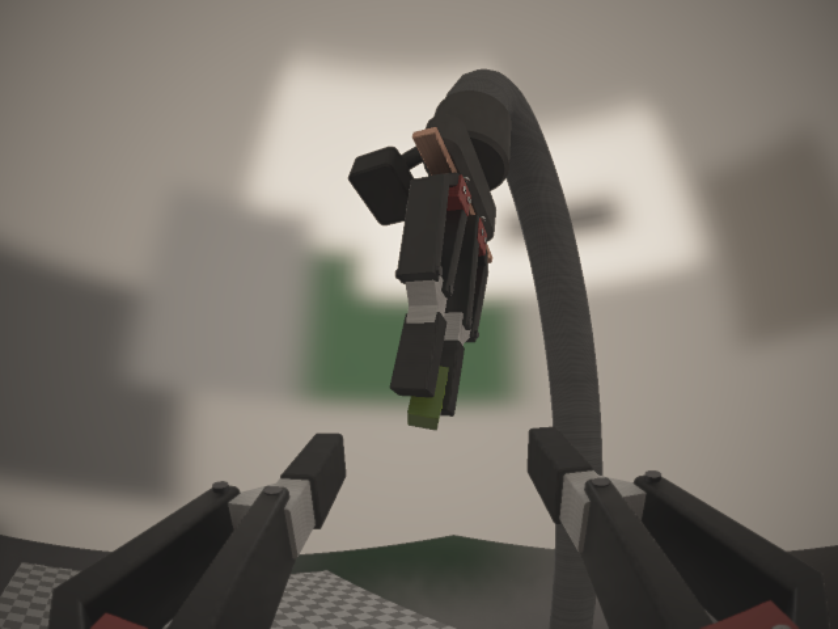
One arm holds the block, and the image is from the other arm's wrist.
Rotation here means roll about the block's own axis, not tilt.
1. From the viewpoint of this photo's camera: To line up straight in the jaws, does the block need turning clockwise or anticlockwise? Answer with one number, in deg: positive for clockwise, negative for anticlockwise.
-22

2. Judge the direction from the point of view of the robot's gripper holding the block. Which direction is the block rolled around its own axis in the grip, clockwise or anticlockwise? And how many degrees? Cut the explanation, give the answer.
Anticlockwise, 22°

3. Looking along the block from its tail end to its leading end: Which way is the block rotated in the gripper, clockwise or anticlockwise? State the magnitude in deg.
Anticlockwise, 22°
